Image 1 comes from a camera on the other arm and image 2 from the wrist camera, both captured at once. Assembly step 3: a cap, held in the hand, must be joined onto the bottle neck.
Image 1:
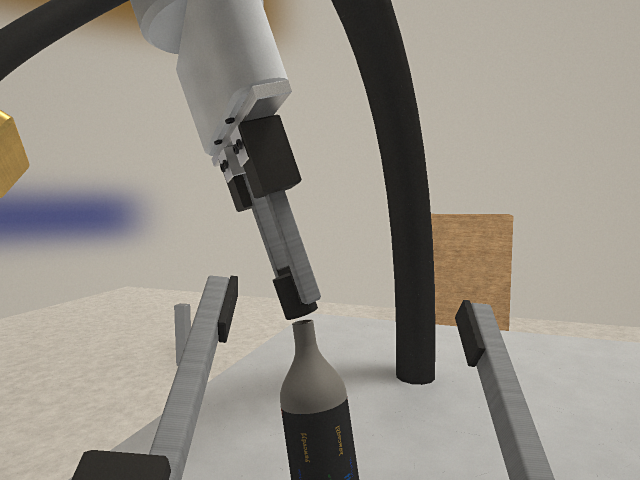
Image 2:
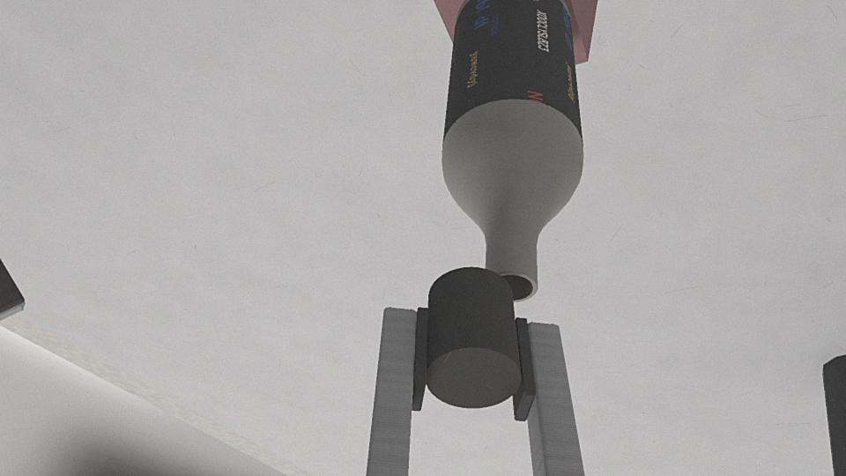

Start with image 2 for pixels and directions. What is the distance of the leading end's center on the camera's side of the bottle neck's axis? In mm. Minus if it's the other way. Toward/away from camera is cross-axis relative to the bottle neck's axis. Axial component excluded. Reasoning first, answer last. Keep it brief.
Image 2: leading end at [470, 297], bottle neck at [511, 288]
Image 1: leading end at [302, 313], bottle neck at [302, 321]
Let g be the gap along the axis, d the offset away from image 2's camera, and s the offset to the right in image 2
s ≈ -9.2 mm
In image 2 it looks 2.1 mm out along the axis: 0.81 g + 0.59 d + 0.02 s = 2.1
In image 1 it looks 0.3 mm across the axis (right is positive): 0.87 d - 0.49 s = 0.3
Solving: g = 6.3 mm, d = -4.8 mm
So: 4.8
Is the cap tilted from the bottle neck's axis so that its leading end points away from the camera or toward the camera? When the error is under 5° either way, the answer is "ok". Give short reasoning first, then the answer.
If it were straight, the cap would be seen about 55° from end-on
It's seen about 45° from end-on
Its back end leans 55 - 45 = 10° toward the camera, so its leading end points away from the camera
So: Away
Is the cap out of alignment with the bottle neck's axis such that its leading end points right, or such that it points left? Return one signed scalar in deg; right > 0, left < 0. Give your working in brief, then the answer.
Leading end at [470, 297]
20 mm back along its center line: [472, 368]
If it were straight, that would be at [466, 378]
The difference has a component of 6.7 px right
At about 5.01 px/mm, that's 6.7 / 5.01 = 1.3 mm
Its back end leans asin(1.3 / 20) = 4° that way, so its leading end points left
So: -4
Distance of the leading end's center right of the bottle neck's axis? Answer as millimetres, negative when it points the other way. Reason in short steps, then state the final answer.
Leading end at [470, 297], bottle neck at [511, 288]
Gap along the axis ≈ 6.4 mm
Pushed straight on, it lands at [471, 274]
Its miss has a component of 40.0 px left
Scale that way ≈ 4.37 px/mm
Offset = 40.0 / 4.37 = 9.2 mm
So: -9.2
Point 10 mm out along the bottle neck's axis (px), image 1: [300, 304]
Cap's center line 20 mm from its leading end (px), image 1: [290, 279]
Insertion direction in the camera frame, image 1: [0.14, 0.99, -0.01]
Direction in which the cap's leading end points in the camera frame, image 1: [0.33, 0.95, 0.03]
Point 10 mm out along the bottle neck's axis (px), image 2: [510, 324]
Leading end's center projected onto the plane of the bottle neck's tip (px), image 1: [303, 324]
